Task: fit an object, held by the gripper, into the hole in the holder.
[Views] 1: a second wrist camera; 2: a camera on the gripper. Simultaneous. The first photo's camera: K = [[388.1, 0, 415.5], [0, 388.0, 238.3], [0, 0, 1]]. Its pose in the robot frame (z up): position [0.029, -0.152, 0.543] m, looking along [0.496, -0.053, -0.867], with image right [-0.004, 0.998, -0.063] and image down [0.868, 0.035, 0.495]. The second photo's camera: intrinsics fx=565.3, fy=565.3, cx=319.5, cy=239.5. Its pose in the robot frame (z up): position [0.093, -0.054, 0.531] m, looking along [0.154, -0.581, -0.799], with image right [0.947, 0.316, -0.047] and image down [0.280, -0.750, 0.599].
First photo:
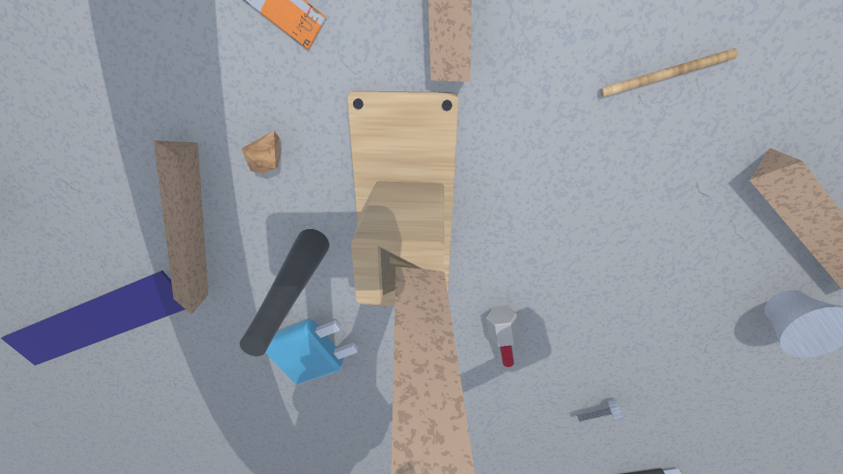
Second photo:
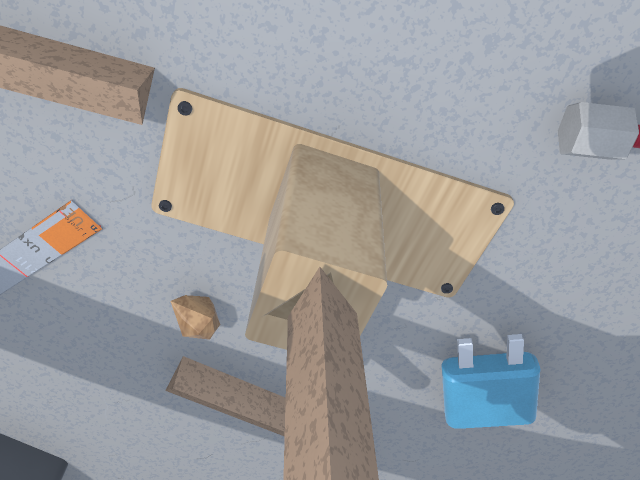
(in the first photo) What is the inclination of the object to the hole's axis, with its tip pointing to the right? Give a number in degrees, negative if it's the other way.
-6
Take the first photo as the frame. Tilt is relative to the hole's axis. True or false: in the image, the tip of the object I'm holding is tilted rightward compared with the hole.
False
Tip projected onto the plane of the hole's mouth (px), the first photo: [418, 275]
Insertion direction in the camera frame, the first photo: [0.06, -0.49, 0.87]
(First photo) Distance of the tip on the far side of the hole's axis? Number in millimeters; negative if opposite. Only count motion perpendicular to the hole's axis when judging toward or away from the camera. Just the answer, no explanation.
-1.1
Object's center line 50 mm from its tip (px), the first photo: [423, 384]
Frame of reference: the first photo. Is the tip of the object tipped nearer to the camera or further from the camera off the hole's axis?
Nearer
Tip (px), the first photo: [417, 280]
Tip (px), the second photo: [321, 299]
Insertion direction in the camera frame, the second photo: [0.05, -0.60, 0.80]
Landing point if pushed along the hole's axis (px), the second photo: [322, 291]
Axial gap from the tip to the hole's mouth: 3.5 mm
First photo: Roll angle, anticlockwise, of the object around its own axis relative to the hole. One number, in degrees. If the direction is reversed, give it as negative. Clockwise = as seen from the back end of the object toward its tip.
21
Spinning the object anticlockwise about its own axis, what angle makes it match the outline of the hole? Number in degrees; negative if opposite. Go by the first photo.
-21
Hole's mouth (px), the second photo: [313, 311]
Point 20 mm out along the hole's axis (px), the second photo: [308, 364]
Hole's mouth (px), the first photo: [398, 274]
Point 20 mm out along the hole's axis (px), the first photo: [392, 305]
